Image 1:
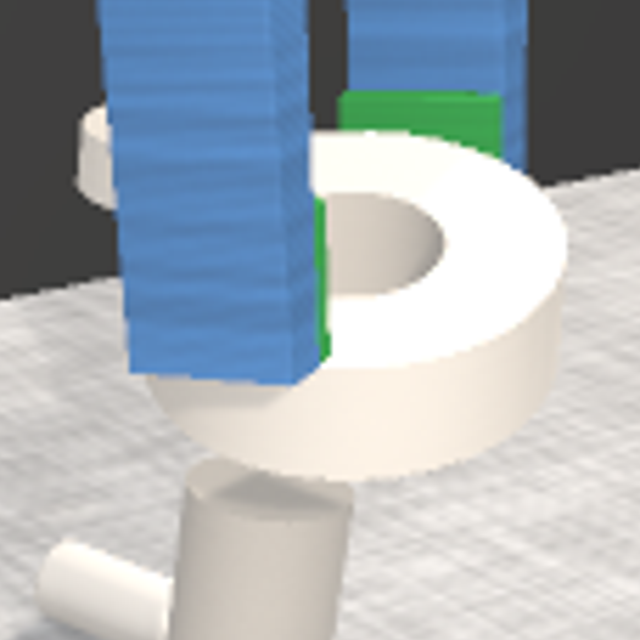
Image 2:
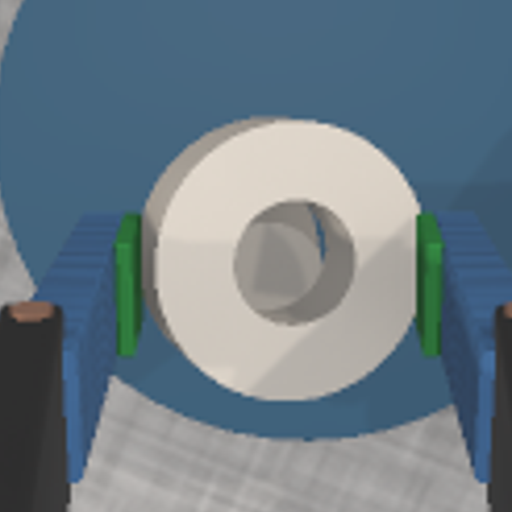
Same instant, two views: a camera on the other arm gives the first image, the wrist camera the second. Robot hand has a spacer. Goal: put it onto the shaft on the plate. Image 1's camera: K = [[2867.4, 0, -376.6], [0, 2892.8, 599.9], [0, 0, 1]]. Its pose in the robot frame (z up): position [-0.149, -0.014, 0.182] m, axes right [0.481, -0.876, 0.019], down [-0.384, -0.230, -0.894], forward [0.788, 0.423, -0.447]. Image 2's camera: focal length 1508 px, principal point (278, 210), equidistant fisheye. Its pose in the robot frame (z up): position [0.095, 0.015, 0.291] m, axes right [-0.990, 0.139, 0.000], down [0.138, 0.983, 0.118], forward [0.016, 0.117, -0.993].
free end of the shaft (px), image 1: (269, 486)
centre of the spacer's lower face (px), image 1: (347, 356)
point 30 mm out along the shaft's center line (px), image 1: (308, 184)
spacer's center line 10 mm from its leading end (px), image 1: (349, 266)
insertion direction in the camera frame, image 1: [-0.02, 0.89, 0.45]
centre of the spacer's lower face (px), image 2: (268, 250)
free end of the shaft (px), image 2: (269, 275)
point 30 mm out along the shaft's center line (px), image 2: (268, 312)
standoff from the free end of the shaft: 15 mm
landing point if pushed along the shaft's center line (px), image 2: (269, 236)
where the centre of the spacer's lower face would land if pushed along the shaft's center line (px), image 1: (327, 502)

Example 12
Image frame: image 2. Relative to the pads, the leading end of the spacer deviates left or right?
left

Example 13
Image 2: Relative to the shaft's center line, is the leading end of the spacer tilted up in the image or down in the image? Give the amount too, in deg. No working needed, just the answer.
1° down

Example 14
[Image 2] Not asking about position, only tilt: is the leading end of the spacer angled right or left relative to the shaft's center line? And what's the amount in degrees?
17° left

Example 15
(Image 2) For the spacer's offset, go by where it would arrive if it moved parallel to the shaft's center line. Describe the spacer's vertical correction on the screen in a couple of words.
Move it down
